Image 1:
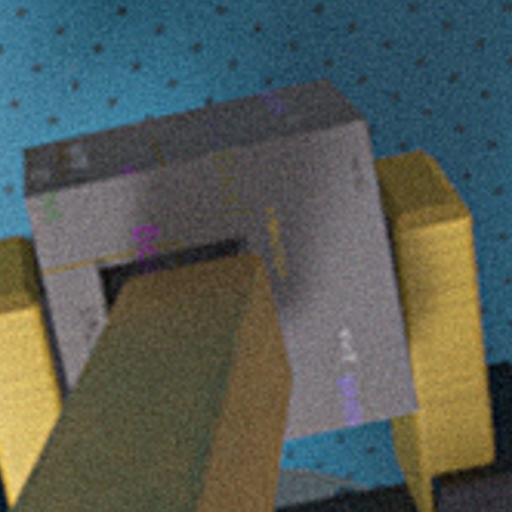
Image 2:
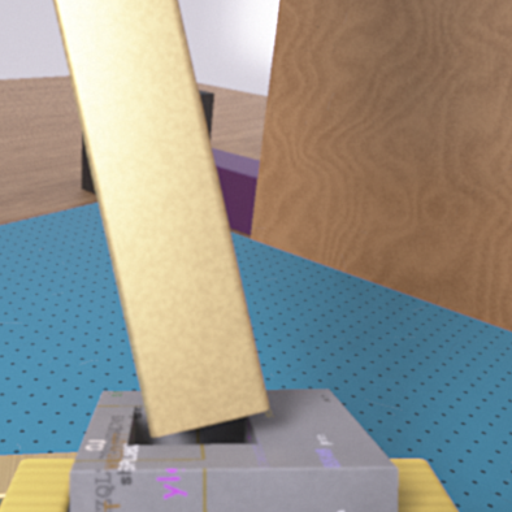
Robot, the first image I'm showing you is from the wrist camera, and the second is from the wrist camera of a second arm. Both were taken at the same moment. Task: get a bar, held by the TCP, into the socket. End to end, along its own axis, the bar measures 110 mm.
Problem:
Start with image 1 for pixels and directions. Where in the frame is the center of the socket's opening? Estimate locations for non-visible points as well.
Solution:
(186, 321)
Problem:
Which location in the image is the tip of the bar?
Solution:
(208, 332)
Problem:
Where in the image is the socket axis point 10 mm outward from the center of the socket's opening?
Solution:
(194, 347)
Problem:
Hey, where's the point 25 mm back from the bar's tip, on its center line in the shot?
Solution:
(188, 397)
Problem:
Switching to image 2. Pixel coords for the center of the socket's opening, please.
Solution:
(191, 424)
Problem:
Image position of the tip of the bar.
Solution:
(206, 410)
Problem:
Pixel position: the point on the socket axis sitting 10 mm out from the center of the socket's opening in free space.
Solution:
(191, 368)
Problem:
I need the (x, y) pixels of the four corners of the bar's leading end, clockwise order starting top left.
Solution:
(150, 410), (252, 386), (271, 409), (151, 438)
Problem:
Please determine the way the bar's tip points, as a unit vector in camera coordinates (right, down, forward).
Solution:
[0.22, 0.98, 0.01]
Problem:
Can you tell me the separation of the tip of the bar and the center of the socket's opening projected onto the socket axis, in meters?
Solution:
0.0029
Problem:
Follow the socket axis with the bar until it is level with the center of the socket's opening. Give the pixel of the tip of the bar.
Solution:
(206, 426)
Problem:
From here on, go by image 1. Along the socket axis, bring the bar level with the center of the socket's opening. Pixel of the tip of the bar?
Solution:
(206, 325)
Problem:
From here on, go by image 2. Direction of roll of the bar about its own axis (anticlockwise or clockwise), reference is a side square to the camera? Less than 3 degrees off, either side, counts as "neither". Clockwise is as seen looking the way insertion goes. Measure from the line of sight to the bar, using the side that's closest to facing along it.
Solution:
neither
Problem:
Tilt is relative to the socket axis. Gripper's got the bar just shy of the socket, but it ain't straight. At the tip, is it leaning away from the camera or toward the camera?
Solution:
Toward
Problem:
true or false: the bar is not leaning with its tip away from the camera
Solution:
true
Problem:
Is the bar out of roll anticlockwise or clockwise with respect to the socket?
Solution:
Anticlockwise
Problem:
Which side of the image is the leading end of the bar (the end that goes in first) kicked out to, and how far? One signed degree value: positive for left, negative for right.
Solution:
-13°
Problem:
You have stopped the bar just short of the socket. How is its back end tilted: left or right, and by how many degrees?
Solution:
Left, 13°
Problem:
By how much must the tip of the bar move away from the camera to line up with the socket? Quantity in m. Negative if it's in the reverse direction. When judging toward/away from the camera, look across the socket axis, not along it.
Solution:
+0.0010
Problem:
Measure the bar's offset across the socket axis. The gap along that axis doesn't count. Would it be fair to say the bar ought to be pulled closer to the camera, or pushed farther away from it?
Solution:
pushed
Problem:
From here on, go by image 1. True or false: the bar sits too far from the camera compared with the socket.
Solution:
True
